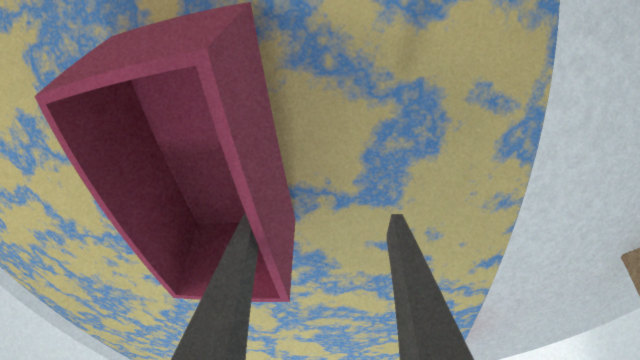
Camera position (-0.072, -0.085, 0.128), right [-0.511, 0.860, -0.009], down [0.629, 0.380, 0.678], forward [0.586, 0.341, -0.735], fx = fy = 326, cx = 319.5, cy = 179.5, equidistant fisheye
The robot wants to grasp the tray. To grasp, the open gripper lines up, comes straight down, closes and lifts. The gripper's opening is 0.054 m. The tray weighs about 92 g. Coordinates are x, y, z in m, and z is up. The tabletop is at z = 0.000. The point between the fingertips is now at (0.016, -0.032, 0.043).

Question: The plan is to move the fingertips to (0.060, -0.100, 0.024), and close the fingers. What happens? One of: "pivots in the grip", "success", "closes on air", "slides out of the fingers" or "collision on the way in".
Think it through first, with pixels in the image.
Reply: Open fingertips: (117, 194) and (209, 196)
Their height above the table: 0.024 m
Way in: clear.
The fingers overlap it by 0.030 m from their tips.
Width at the pads: 0.005 m
Once gripped, the pads press on it head-on.
Weight: about 92 g
Center of mass: (199, 168), 0.034 m horizontally from the middle of where it's gripped
The pads can hold that.
Answer: success

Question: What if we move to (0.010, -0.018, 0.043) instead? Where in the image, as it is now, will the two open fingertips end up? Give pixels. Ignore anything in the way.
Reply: (295, 229) and (423, 227)

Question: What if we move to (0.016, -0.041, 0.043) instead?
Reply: (239, 217) and (373, 218)

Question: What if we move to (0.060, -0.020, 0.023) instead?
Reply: (252, 246) and (349, 247)

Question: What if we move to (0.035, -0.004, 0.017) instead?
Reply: (298, 224) and (398, 224)
